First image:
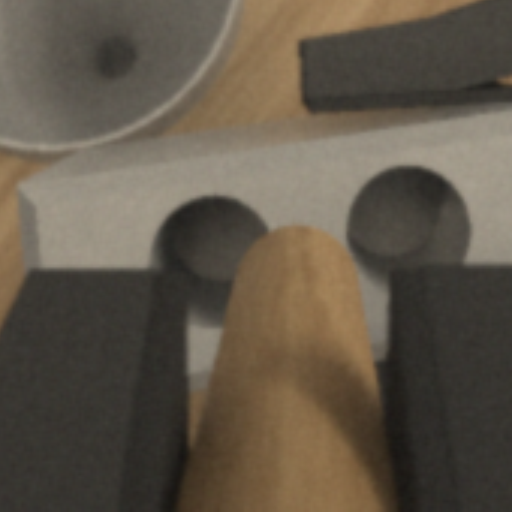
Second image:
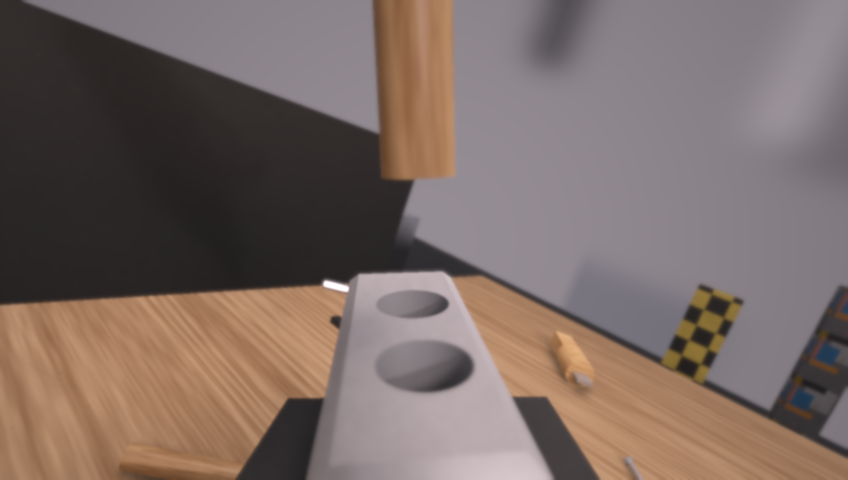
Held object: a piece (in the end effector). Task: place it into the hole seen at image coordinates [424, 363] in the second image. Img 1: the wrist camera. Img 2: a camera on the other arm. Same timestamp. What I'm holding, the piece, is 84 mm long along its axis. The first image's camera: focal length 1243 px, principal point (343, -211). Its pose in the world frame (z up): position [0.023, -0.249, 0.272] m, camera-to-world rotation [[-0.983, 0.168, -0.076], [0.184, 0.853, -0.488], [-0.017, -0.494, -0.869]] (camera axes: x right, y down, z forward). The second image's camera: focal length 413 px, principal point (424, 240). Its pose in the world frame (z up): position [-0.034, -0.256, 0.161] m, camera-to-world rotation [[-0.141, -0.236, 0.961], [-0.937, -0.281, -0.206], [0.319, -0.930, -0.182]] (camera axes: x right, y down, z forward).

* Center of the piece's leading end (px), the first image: (296, 290)
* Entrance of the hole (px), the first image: (408, 230)
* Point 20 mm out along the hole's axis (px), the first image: (430, 265)
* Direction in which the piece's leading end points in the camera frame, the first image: [-0.03, 0.16, 0.99]
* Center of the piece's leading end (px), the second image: (418, 176)
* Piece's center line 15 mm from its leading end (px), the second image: (414, 66)
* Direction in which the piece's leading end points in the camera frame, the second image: [0.03, 0.97, 0.22]
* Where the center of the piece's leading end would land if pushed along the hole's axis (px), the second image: (418, 323)
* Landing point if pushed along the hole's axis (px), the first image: (295, 244)
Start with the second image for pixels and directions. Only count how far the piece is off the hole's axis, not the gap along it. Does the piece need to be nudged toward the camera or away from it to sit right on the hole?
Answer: Toward it
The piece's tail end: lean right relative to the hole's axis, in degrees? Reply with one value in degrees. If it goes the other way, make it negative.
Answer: -2
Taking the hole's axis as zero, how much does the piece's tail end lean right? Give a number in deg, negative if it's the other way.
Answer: -2
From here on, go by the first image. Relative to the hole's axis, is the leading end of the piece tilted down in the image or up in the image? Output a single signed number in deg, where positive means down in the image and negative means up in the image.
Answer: -2
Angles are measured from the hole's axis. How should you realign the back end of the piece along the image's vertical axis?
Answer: Tilt it up
